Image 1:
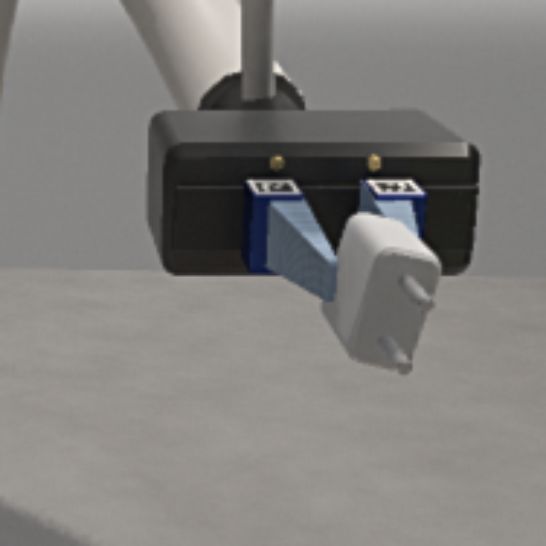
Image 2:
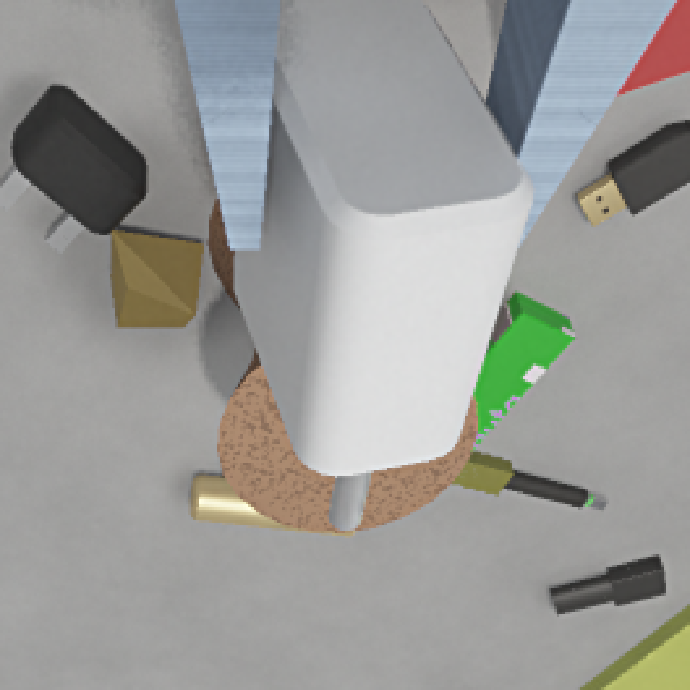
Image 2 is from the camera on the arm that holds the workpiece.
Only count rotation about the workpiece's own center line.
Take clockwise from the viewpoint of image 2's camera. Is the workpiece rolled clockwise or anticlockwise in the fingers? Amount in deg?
Anticlockwise, 13 degrees
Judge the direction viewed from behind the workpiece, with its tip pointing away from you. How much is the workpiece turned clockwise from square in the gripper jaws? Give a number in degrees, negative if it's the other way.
-13
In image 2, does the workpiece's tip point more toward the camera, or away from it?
Away
